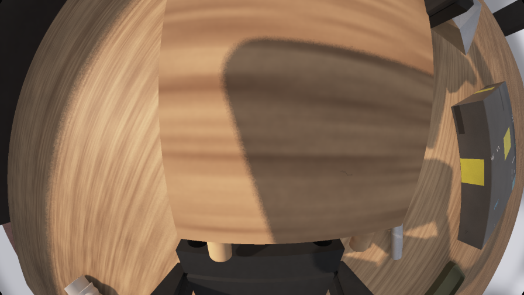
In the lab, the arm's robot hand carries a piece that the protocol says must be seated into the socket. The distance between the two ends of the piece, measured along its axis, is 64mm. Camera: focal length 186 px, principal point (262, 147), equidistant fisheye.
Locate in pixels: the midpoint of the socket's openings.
(260, 242)
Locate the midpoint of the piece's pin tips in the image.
(294, 255)
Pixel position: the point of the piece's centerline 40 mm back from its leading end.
(317, 52)
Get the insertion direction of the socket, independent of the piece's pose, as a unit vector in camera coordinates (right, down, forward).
[0.00, 0.96, 0.26]
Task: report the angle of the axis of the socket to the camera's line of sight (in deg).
45 degrees
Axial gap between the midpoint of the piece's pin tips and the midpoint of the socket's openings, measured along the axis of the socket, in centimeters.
0.2 cm
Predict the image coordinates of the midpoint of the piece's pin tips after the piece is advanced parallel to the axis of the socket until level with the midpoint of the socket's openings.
(293, 260)
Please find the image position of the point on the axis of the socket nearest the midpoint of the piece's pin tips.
(260, 237)
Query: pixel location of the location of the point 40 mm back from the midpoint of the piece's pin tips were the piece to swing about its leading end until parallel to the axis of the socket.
(308, 51)
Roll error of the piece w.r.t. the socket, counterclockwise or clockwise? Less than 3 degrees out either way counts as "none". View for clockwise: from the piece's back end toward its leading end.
none
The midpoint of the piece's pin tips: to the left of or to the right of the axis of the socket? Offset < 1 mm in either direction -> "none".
right
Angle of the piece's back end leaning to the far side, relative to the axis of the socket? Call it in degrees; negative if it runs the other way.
0
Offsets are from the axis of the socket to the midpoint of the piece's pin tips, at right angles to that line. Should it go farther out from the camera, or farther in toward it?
Farther out from the camera, 6 mm.
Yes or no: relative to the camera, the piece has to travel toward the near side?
No
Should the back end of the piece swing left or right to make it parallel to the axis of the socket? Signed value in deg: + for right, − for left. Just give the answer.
-2
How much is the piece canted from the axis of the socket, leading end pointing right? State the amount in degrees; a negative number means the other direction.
-2
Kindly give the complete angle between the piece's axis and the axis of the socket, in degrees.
2 degrees
